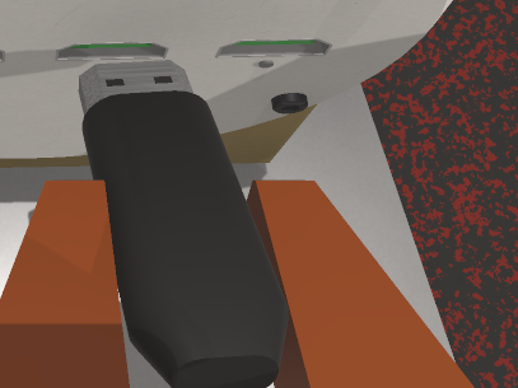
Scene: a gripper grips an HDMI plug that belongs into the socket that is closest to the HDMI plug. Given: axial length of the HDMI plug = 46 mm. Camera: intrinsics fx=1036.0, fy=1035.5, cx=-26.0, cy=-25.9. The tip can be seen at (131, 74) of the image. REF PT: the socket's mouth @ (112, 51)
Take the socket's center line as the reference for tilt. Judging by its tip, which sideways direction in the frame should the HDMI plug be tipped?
Right
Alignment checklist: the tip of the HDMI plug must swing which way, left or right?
right
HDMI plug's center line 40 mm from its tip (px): (208, 324)
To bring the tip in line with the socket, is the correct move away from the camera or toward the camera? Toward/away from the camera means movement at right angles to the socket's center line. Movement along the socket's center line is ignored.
Away
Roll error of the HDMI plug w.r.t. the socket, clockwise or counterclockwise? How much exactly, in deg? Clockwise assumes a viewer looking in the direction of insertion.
Clockwise, 1°
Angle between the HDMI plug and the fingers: 11°
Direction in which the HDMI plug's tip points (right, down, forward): [-0.06, -0.54, 0.84]
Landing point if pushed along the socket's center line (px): (128, 39)
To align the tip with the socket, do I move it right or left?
Left
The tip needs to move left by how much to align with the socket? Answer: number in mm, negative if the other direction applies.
+2.3
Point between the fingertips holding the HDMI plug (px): (173, 198)
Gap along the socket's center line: 5.0 mm
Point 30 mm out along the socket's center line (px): (130, 274)
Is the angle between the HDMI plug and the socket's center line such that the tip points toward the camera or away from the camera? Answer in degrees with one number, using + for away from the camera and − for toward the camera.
+30
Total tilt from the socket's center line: 30°
